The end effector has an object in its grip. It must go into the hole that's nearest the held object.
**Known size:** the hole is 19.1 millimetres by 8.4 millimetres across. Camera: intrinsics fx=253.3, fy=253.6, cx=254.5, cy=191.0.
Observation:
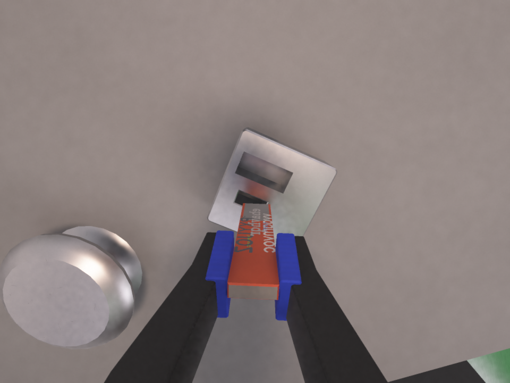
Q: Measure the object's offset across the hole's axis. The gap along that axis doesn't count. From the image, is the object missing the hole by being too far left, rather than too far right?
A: No
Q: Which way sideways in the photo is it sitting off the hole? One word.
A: right
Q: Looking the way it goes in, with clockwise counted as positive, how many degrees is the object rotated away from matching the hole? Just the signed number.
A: -21
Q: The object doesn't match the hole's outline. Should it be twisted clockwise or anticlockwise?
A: clockwise
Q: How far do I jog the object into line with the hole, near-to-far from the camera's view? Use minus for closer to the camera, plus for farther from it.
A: -1.2 mm
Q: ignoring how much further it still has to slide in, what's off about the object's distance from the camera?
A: it's too far
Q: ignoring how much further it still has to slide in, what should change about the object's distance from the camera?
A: make it closer
